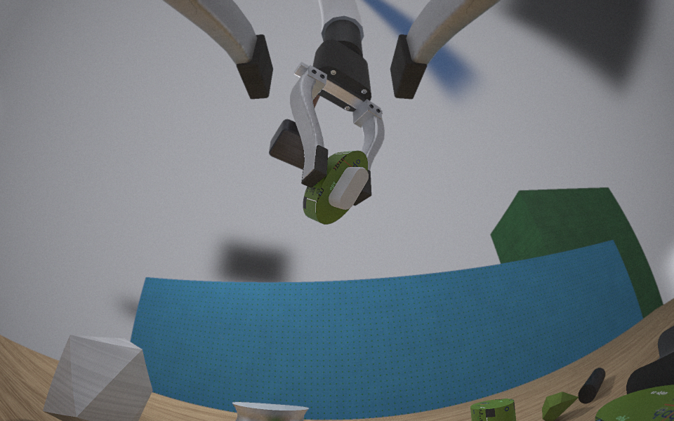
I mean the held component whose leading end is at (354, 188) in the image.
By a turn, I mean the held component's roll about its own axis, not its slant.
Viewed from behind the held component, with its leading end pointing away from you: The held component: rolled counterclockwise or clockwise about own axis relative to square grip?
counterclockwise
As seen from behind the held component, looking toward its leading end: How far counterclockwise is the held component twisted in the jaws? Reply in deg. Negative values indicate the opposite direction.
12.5
